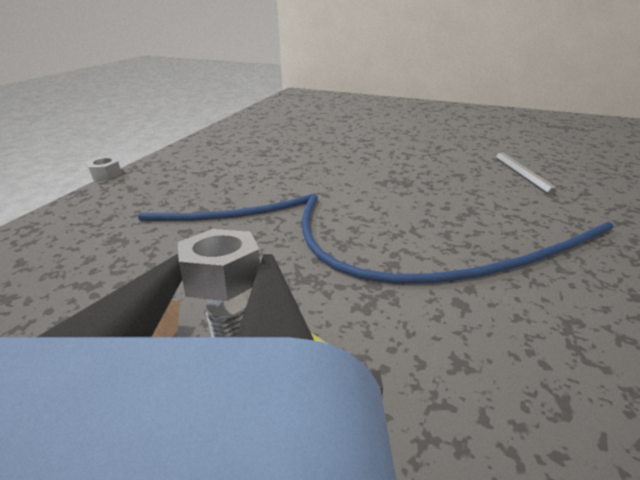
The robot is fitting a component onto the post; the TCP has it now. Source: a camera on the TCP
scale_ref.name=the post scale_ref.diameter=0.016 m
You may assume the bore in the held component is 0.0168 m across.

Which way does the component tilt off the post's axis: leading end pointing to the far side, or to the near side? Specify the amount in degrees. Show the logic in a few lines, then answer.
If it were straight, the component would be seen about 52° from end-on
It's seen about 60° from end-on
Its back end leans 60 - 52 = 8° to the far side, so its leading end points to the near side
Answer: 8° to the near side
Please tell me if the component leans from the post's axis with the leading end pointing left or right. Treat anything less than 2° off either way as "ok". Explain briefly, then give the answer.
Leading end at [221, 279]
10 mm back along its center line: [218, 254]
If it were straight, that would be at [217, 256]
The difference has a component of 1.6 px right
At about 2.99 px/mm, that's 1.6 / 2.99 = 0.5 mm
Its back end leans asin(0.5 / 10) = 3° that way, so its leading end points left
Answer: left
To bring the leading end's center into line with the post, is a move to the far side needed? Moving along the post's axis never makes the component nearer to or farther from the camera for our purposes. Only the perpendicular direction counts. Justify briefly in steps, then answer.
Leading end at [221, 279], post at [226, 302]
Gap along the axis ≈ 10.0 mm
Pushed straight on, it lands at [225, 300]
Its miss has a component of 2.1 px to the far side
Scale that way ≈ 1.78 px/mm
Offset = 2.1 / 1.78 = 1.2 mm
Answer: no
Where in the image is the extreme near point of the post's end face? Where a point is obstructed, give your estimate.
[228, 315]
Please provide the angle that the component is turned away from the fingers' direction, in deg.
90
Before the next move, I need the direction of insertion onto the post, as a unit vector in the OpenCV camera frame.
[0.01, 0.83, 0.56]
